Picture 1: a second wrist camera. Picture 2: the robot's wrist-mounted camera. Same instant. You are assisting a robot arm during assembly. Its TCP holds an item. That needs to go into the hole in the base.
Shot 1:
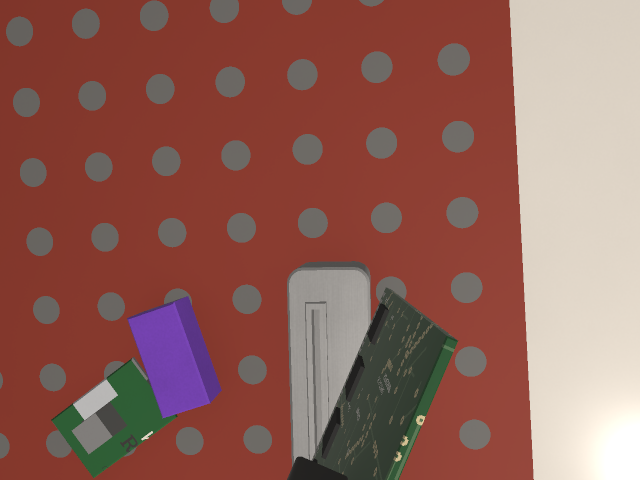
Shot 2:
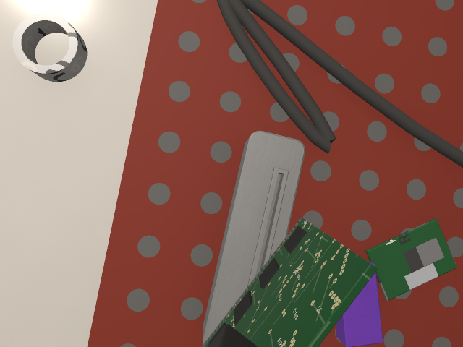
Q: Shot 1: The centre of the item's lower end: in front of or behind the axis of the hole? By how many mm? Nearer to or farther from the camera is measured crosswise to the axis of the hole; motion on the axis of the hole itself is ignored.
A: In front, 15.0 mm

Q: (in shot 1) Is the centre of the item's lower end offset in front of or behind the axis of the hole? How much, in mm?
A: In front, 15.0 mm

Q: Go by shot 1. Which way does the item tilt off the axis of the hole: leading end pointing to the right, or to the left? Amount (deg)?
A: Left, 4°

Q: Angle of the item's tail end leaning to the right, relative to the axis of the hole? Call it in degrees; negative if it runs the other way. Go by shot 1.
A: 4

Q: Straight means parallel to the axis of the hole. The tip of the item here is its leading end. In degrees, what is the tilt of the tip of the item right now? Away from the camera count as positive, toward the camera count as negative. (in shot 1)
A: +4°

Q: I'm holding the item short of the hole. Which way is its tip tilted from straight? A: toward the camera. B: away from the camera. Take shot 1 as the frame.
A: B

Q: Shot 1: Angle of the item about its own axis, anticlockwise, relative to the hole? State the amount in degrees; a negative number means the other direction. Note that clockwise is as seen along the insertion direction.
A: -24

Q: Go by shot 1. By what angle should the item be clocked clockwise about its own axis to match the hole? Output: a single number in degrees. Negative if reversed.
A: -24
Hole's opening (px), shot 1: (318, 420)
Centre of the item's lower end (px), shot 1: (336, 409)
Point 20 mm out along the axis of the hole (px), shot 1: (309, 451)
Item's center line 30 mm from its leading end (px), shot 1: (337, 460)
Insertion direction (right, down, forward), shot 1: [0.10, -0.05, 0.99]
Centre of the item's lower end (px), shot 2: (244, 294)
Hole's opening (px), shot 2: (263, 251)
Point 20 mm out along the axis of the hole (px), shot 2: (271, 261)
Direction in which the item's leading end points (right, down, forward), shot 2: [0.01, 0.01, 1.00]
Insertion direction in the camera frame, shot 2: [-0.08, 0.05, 1.00]
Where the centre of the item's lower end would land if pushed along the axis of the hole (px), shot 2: (239, 277)
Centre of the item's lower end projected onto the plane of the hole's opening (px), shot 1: (342, 379)

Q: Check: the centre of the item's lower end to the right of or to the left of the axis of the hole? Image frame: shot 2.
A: Left

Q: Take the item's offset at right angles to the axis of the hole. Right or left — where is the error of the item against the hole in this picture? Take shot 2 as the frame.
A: Left
